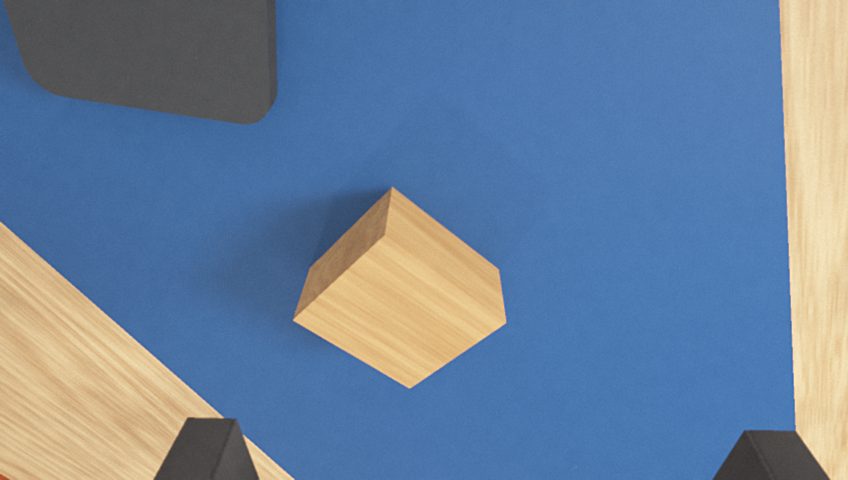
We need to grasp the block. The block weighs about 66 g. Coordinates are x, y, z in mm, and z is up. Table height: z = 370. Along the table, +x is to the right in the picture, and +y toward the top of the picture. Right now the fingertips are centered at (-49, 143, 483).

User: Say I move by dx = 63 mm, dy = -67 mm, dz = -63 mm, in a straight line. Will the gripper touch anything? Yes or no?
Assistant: No

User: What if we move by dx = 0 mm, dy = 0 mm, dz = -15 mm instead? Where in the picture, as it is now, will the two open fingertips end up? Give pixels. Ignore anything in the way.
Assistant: (269, 388) and (692, 396)
